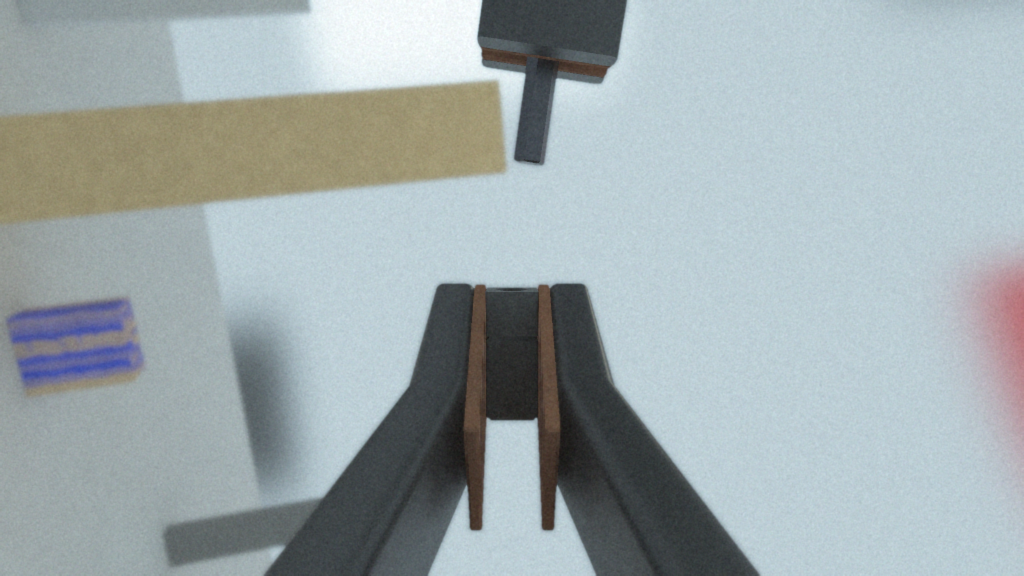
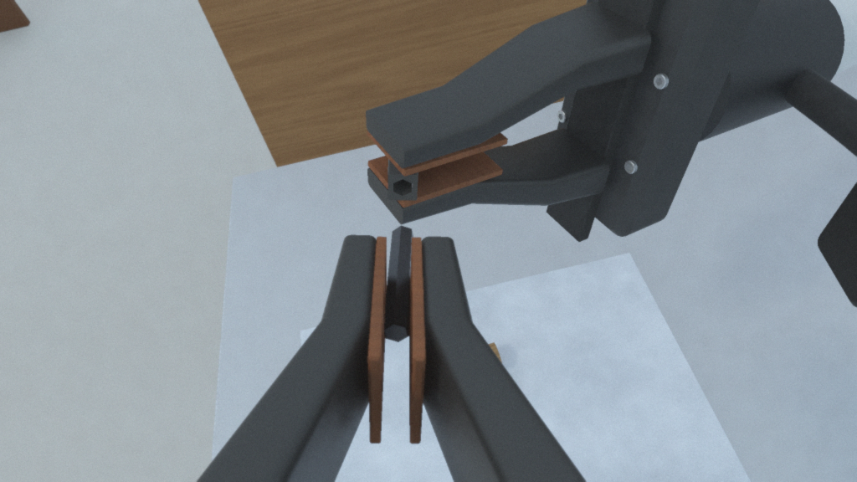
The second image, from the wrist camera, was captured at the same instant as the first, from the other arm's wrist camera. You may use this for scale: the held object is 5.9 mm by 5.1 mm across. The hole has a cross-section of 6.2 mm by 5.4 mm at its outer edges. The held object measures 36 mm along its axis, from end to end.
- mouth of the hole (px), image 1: (511, 289)
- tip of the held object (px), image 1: (528, 163)
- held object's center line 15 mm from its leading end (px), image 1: (540, 80)
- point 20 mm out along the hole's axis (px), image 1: (511, 180)
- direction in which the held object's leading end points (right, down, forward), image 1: [-0.14, 0.99, 0.06]
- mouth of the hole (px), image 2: (402, 187)
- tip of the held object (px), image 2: (403, 234)
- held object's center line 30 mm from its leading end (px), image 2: (397, 313)
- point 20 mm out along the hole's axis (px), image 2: (402, 234)
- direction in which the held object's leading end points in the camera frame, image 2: [0.01, -0.58, 0.81]
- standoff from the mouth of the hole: 23.0 mm
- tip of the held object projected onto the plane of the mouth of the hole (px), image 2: (403, 179)
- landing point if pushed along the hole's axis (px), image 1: (528, 289)
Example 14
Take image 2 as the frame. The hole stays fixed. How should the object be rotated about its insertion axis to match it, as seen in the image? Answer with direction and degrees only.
clockwise 11 degrees
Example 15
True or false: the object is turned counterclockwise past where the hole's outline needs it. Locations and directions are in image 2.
True
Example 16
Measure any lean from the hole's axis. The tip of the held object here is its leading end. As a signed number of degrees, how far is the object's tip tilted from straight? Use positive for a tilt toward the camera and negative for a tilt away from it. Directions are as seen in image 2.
-8°
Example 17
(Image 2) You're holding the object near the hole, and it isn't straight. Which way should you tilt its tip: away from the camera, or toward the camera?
toward
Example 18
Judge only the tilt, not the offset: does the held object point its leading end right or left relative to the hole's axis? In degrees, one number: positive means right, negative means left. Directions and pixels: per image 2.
2
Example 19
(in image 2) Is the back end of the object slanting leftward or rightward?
It slants leftward.
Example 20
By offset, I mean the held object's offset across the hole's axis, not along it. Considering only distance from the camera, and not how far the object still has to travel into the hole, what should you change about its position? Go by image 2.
Move it farther from the camera
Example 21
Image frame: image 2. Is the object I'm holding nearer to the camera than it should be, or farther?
It's nearer than it should be.
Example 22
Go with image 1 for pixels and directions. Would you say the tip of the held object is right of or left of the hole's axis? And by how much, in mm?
right, 3.0 mm
